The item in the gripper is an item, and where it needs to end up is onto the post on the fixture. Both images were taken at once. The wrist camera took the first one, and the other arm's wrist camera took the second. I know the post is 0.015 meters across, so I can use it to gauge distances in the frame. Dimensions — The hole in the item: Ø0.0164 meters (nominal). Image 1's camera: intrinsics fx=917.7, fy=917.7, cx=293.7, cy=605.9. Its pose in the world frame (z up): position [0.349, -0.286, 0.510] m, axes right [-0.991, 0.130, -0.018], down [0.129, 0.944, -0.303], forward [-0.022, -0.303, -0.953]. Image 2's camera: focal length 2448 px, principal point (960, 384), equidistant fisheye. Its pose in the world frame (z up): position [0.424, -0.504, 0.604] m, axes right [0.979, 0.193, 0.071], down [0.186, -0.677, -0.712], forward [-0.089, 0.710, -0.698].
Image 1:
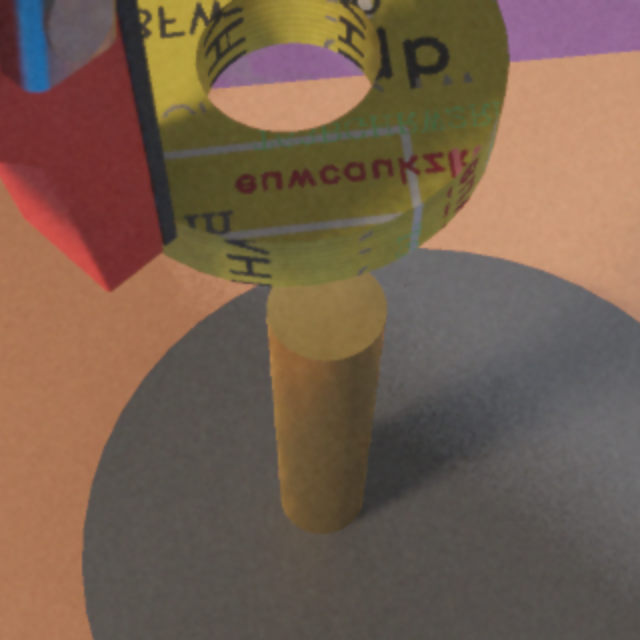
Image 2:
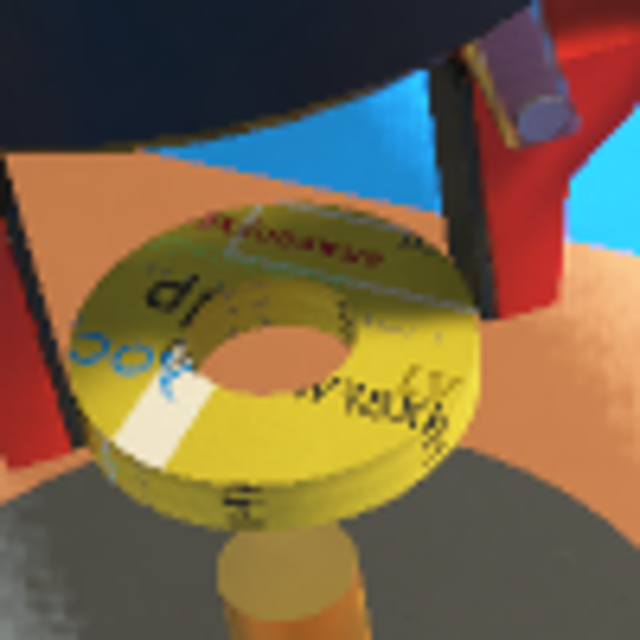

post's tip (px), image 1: (326, 308)
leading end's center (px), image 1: (290, 111)
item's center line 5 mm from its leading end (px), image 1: (288, 67)
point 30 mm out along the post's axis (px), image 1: (331, 111)
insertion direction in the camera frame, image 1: [0.02, 0.30, 0.95]
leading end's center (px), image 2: (277, 383)
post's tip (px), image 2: (286, 566)
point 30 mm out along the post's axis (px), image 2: (247, 358)
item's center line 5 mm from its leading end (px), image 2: (272, 344)
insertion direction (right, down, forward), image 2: [-0.07, 0.71, 0.70]
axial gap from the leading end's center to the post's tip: 29.0 mm
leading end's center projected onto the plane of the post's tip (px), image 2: (313, 584)
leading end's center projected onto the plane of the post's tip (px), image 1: (295, 301)

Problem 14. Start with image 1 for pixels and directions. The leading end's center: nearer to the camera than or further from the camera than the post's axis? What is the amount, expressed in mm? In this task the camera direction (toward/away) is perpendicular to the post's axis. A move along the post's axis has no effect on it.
1.0 mm further

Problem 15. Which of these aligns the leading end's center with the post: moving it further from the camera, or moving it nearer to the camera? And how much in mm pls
1.0 mm nearer

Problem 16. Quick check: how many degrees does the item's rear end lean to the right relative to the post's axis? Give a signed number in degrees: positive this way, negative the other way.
-1

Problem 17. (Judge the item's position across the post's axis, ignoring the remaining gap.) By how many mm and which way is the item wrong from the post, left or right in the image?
3.9 mm left

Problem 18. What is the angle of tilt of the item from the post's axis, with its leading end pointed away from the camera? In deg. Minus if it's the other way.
+2

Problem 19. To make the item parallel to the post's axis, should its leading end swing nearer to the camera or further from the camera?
nearer

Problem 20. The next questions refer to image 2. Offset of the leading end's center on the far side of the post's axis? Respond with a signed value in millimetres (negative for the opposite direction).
-3.2

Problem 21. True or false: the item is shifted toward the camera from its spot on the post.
True
